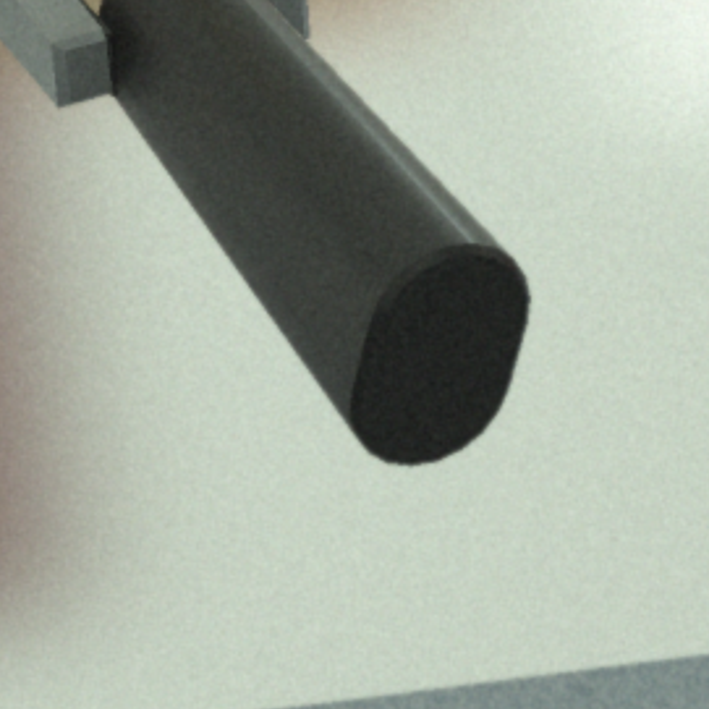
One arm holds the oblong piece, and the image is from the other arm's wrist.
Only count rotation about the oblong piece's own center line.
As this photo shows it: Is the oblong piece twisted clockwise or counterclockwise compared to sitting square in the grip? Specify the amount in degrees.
clockwise, 18 deg
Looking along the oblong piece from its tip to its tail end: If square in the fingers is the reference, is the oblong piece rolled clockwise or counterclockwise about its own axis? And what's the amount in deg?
clockwise, 18 deg
